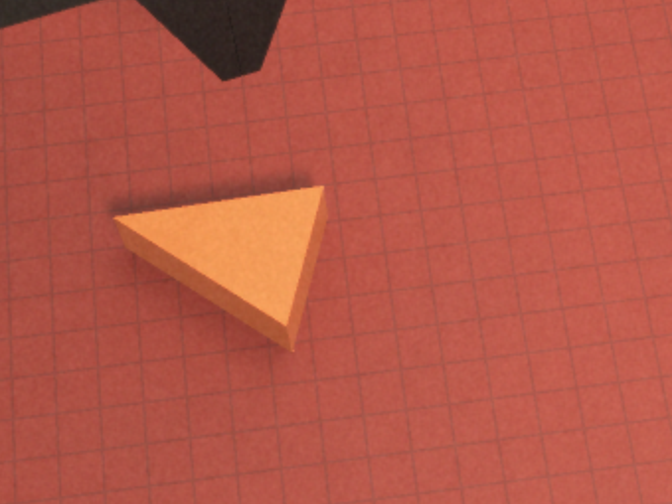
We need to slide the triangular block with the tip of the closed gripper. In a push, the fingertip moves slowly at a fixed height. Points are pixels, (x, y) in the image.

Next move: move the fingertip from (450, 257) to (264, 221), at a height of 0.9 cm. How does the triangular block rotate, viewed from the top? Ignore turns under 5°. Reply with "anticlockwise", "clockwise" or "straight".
anticlockwise
